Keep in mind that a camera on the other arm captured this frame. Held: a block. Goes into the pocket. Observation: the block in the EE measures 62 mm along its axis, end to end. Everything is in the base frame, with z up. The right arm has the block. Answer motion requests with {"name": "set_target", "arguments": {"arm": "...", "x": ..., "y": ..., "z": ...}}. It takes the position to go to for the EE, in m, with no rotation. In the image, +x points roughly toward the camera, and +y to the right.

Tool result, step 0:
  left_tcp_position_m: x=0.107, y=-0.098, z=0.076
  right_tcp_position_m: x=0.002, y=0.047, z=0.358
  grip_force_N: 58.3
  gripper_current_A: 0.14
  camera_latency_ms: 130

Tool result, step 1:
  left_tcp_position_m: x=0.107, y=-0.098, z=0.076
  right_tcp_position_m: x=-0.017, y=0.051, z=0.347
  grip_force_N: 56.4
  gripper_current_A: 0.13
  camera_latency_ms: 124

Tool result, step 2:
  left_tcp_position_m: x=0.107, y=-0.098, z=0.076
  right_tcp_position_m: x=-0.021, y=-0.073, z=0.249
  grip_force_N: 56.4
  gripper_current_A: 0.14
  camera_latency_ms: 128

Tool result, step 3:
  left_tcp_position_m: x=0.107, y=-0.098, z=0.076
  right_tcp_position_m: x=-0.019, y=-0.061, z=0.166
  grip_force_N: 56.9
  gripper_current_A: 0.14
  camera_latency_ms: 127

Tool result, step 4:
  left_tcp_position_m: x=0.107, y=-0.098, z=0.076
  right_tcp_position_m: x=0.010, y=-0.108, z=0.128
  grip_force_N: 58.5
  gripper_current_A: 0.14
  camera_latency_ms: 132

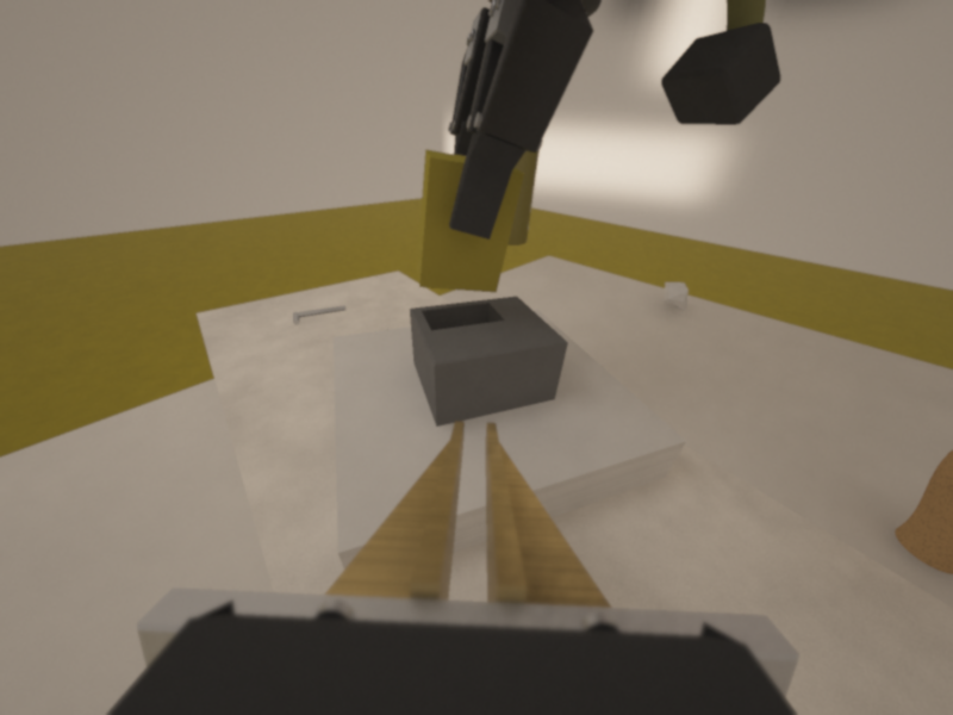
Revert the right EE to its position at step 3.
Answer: {"name": "set_target", "arguments": {"arm": "right", "x": -0.019, "y": -0.061, "z": 0.166}}

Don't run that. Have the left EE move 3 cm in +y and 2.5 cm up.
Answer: {"name": "set_target", "arguments": {"arm": "left", "x": 0.107, "y": -0.068, "z": 0.101}}
